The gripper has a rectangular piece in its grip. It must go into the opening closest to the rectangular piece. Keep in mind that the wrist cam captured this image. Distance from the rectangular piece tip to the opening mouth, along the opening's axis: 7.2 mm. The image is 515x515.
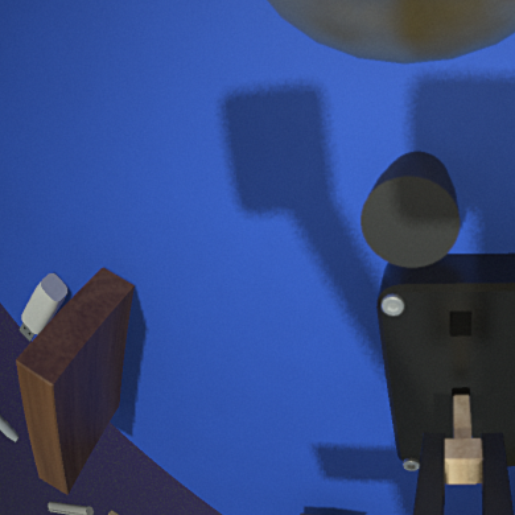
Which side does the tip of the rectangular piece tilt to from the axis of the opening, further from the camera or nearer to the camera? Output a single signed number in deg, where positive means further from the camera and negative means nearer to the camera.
+8

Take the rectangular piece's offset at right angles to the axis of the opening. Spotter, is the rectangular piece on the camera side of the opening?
Yes

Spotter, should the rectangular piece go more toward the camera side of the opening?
No

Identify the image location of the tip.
(461, 404)

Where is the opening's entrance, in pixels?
(461, 395)

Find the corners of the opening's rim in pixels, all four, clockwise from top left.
(451, 387), (470, 387), (470, 403), (452, 404)

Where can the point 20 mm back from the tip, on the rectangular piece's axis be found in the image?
(462, 445)

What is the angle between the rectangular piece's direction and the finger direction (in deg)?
9°

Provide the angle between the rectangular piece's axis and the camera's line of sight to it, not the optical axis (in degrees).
38°

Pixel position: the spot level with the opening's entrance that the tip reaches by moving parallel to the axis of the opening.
(461, 388)
